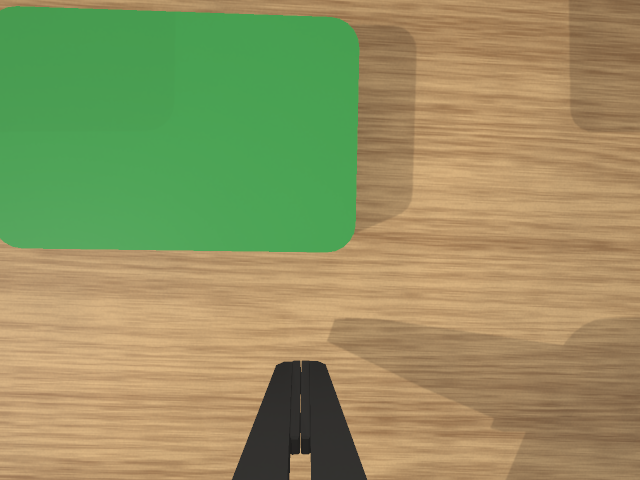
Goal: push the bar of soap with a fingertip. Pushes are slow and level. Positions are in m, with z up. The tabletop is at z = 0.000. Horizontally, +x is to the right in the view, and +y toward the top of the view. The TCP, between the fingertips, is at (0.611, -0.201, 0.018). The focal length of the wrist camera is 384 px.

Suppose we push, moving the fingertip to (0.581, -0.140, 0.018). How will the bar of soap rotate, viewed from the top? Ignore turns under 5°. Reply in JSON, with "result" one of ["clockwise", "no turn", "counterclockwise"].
{"result": "no turn"}

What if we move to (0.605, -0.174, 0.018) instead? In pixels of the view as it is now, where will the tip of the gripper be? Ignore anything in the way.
(275, 273)
